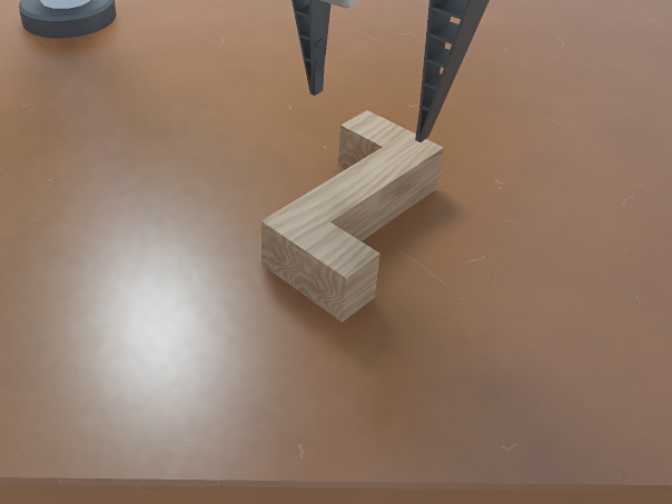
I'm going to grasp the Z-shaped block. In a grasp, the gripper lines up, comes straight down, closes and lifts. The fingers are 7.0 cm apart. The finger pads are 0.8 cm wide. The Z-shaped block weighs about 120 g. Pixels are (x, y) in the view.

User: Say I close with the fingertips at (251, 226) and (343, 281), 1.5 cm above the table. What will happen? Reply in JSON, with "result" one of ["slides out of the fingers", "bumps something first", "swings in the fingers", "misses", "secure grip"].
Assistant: {"result": "bumps something first"}
